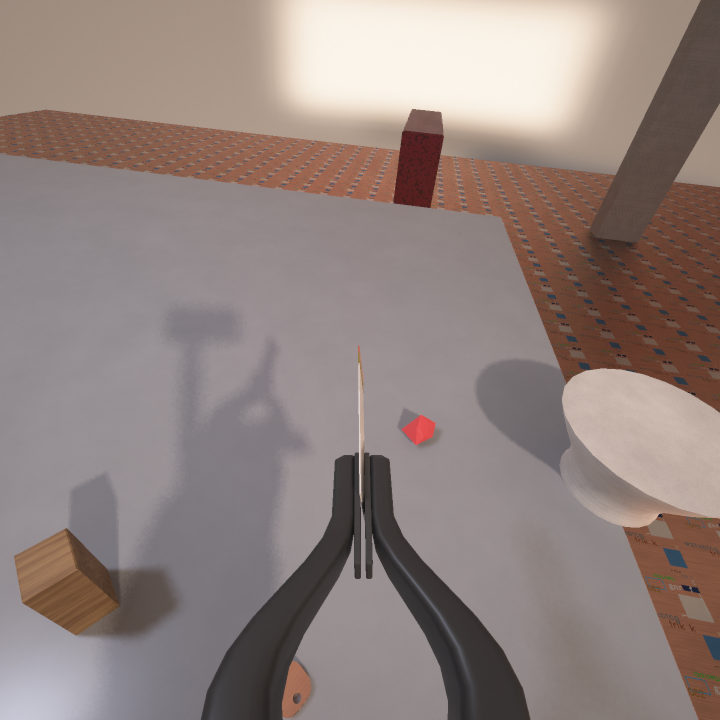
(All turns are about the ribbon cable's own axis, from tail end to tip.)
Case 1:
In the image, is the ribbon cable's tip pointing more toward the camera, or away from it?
Away
